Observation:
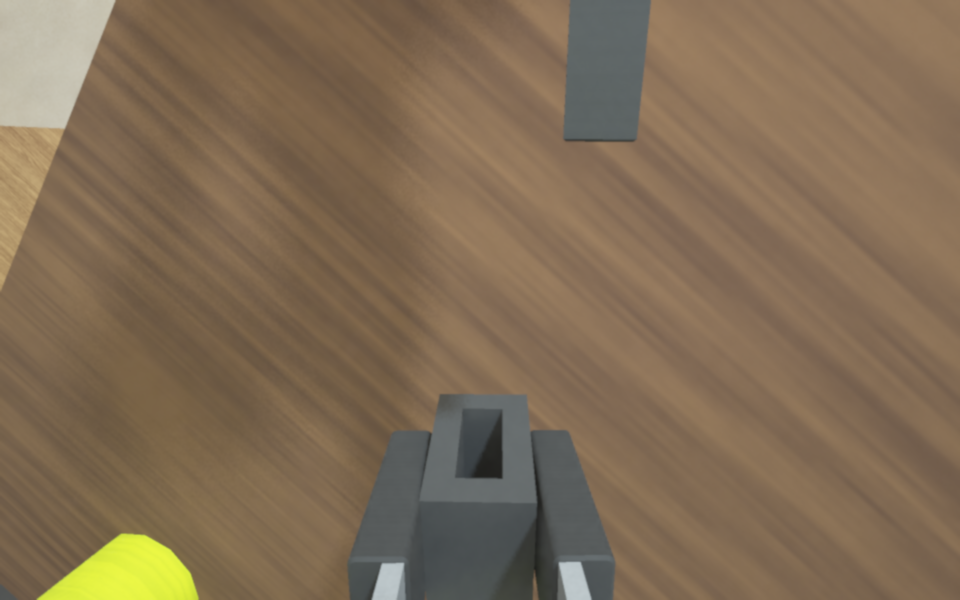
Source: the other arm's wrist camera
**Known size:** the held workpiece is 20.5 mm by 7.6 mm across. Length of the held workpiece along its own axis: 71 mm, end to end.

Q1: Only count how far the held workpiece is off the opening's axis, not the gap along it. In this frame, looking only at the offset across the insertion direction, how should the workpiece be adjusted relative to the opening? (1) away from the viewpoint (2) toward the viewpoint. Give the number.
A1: 1
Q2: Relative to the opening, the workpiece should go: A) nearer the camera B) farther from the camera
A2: B
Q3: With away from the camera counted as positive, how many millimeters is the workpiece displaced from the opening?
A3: -15 mm
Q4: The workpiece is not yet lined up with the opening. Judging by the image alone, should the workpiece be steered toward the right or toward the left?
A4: Toward the left
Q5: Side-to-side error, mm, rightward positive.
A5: 16 mm
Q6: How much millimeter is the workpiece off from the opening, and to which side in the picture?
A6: 16 mm to the right
